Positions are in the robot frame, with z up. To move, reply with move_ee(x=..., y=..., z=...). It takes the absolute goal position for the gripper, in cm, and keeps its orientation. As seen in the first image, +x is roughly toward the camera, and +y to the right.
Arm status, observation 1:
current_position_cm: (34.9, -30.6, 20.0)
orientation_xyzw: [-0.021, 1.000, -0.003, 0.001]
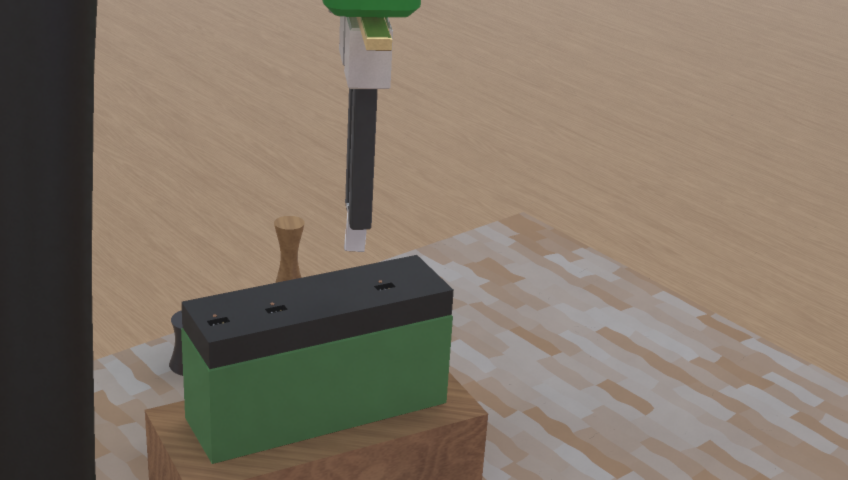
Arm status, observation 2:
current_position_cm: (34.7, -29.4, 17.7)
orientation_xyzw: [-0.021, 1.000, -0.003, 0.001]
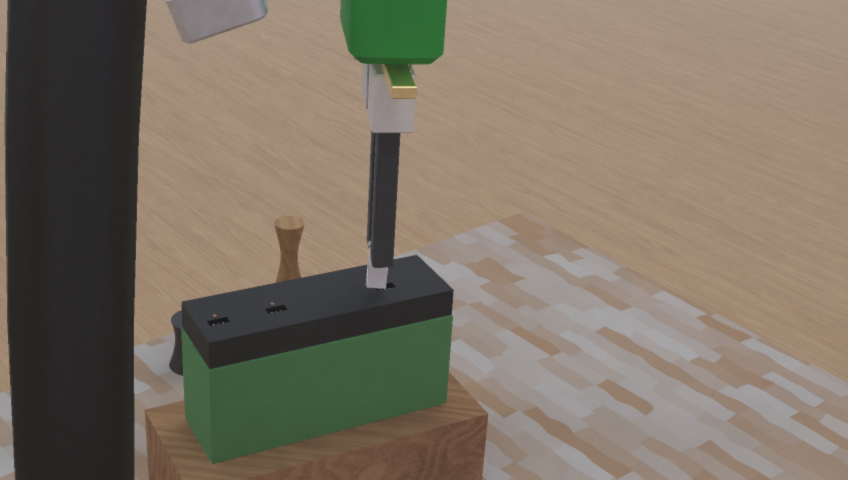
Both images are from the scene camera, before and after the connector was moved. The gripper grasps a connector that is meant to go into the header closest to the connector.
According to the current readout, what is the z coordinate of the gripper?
17.7 cm
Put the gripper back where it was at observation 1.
move_ee(x=34.9, y=-30.6, z=20.0)
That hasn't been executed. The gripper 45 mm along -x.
move_ee(x=30.2, y=-29.4, z=17.7)
